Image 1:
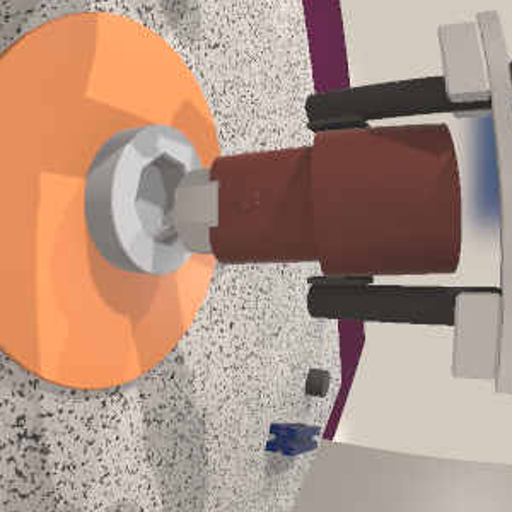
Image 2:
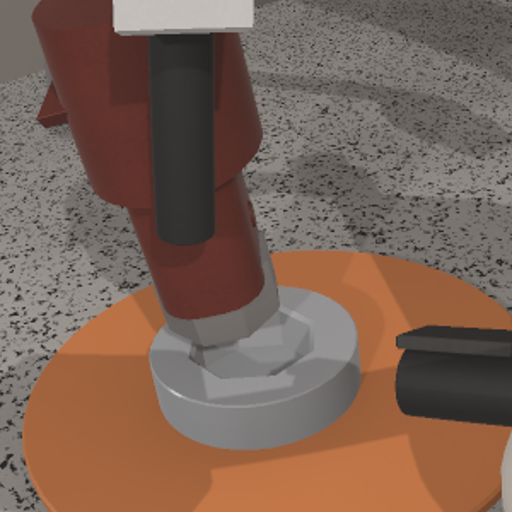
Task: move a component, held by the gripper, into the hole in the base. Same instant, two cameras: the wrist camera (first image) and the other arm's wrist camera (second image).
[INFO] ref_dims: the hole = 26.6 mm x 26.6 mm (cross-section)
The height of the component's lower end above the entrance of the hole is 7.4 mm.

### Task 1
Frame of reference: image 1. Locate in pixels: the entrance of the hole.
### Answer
[166, 199]
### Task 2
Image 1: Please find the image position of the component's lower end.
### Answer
[193, 213]
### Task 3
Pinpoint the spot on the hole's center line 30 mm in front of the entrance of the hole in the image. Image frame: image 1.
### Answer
[249, 200]
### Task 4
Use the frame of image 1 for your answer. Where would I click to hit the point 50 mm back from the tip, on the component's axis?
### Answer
[351, 202]
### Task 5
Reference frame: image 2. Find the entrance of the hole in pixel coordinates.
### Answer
[252, 339]
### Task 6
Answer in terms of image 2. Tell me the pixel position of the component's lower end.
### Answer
[225, 307]
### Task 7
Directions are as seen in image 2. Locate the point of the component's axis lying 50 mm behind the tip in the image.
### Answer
[164, 116]
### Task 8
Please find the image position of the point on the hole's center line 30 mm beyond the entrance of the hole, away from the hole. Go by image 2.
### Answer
[234, 224]
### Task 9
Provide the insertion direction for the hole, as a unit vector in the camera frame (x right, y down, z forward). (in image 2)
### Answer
[0.09, 0.90, 0.43]
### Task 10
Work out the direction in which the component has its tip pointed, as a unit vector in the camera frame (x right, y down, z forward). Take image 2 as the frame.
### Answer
[0.18, 0.82, 0.54]
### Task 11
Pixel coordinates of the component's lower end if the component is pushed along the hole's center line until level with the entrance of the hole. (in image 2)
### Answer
[229, 333]
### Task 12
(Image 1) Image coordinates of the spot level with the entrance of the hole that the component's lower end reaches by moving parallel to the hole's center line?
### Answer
[174, 213]
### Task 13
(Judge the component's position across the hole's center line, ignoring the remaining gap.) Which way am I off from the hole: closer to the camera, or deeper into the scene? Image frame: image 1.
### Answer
Deeper into the scene.
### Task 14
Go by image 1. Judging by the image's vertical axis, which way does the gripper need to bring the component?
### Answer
Up
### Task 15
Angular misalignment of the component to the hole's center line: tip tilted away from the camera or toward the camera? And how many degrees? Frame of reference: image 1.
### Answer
toward, 7 degrees
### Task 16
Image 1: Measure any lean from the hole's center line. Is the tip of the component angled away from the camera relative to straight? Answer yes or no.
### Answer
no
